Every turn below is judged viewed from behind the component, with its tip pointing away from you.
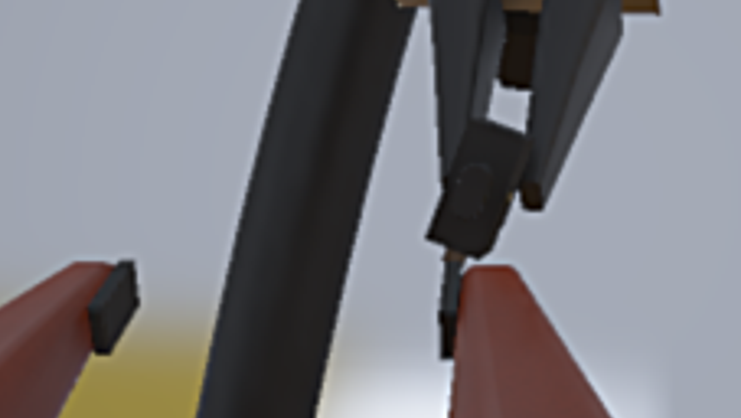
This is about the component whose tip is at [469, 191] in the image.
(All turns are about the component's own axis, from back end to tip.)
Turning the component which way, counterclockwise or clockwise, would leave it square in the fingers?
Clockwise
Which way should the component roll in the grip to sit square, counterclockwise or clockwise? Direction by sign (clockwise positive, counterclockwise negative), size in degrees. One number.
+19
